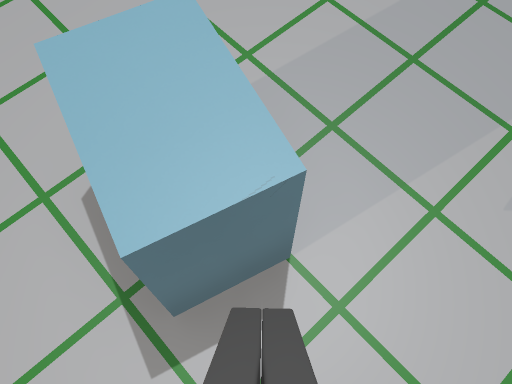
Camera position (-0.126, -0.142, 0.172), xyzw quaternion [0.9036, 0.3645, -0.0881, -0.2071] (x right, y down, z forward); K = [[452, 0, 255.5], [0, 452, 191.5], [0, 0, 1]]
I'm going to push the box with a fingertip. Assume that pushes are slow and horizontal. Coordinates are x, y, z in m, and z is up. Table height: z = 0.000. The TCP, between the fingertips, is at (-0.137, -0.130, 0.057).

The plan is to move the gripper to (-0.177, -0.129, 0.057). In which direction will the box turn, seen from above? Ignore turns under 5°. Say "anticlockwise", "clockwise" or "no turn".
clockwise

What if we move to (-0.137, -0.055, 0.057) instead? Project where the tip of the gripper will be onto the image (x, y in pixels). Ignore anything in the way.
(438, 147)
